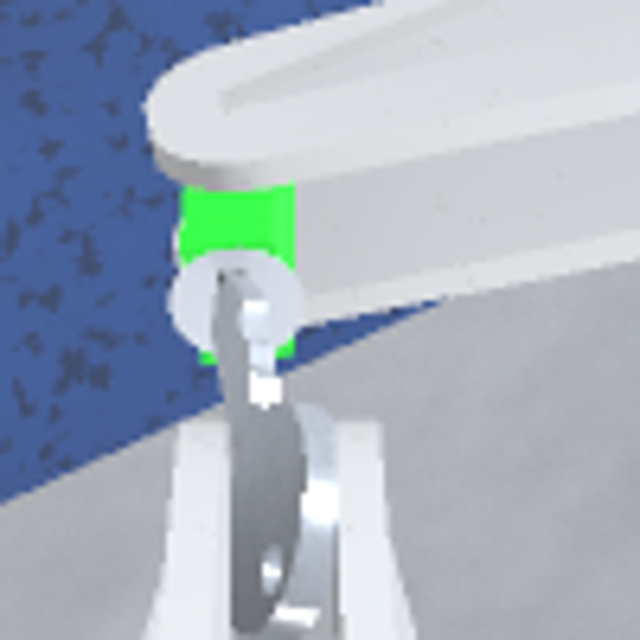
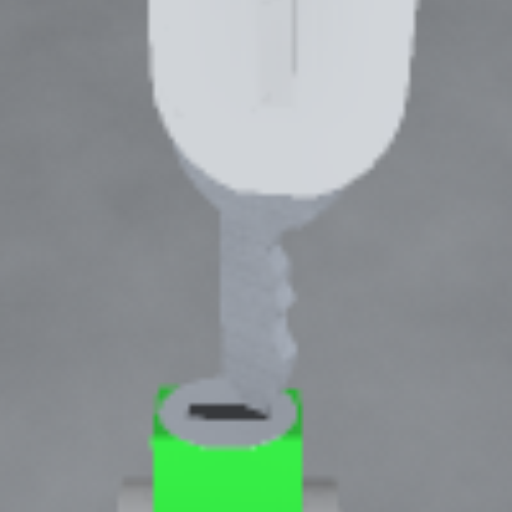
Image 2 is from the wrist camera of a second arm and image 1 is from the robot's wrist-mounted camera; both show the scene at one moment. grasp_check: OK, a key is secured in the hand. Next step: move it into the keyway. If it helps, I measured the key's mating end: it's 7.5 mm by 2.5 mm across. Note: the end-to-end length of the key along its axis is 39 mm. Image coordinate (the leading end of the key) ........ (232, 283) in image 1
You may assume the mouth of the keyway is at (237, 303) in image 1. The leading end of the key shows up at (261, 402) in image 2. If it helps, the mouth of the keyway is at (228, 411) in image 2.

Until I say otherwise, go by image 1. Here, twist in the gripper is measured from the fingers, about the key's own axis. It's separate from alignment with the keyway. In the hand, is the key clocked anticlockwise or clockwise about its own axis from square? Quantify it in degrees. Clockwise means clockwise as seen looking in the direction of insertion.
23° clockwise
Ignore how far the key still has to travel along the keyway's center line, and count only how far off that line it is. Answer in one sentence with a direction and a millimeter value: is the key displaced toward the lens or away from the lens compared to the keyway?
It is displaced 3.3 mm toward the lens.
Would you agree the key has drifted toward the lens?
Yes
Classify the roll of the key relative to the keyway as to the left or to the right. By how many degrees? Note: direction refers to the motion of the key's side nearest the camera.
31° right
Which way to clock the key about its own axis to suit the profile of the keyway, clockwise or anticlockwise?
anticlockwise
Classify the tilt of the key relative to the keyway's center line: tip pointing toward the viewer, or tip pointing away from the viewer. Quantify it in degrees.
2° away
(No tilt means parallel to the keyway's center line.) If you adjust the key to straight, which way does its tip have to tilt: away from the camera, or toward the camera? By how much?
Toward the camera, 2 degrees
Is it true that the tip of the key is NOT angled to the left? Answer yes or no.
no
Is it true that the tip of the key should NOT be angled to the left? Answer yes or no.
yes
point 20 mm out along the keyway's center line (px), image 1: (231, 458)
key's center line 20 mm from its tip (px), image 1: (263, 432)
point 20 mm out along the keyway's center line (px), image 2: (226, 218)
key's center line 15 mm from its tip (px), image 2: (260, 271)
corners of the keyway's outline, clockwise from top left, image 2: (188, 403), (268, 404), (268, 419), (187, 418)
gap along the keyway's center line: 1.0 mm
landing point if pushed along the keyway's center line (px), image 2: (261, 412)
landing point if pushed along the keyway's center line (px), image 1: (232, 276)
